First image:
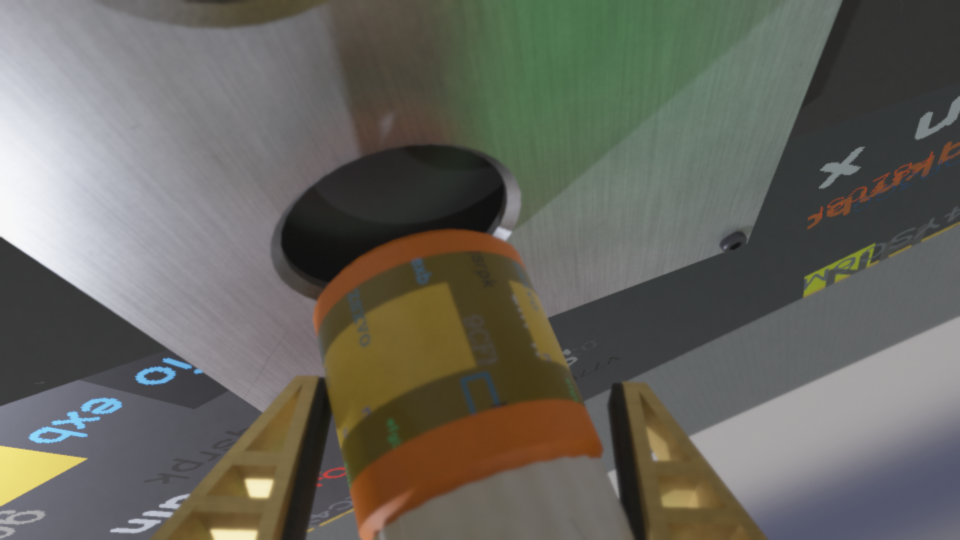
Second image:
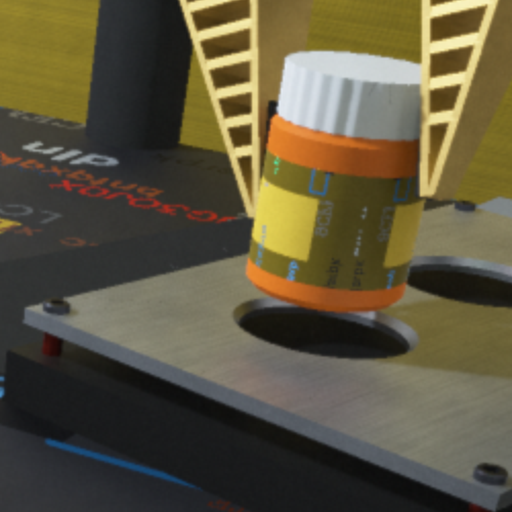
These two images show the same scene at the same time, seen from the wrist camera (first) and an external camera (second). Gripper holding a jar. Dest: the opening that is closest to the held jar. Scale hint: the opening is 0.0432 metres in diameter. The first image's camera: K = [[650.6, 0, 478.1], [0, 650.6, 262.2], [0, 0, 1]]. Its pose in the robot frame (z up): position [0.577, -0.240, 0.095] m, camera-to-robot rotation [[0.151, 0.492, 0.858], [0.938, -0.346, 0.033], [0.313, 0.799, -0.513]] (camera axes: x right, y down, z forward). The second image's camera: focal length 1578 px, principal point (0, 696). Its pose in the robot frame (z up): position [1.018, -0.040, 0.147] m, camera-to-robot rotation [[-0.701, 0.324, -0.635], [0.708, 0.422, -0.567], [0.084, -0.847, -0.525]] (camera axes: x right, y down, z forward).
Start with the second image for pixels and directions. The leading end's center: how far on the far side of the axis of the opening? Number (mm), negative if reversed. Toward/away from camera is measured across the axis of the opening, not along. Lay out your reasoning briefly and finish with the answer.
The second image: leading end at (323, 289), opening at (325, 326)
The first image: leading end at (418, 290), opening at (401, 236)
Let g be the gap along the axis, d the offset away from the second image's camera, and s the offset to the right in the second image
s ≈ -2.3 mm
In the second image it looks 8.7 mm out along the axis: 0.96 g + 0.29 d = 8.7
In the first image it looks 10.3 mm out along the axis: 0.82 g - 0.47 d - 0.34 s = 10.3
Solving: g = 9.9 mm, d = -2.9 mm
Final answer: -2.9
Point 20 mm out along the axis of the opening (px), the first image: (431, 327)
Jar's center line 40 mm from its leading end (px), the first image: (489, 506)
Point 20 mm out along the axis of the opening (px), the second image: (340, 247)
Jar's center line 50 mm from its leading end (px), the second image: (364, 77)
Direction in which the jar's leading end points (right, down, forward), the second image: [-0.08, 0.85, 0.52]
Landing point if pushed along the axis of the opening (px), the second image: (315, 328)
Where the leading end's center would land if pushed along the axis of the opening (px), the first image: (405, 247)
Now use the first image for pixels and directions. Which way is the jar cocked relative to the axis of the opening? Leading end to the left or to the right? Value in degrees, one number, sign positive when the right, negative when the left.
0
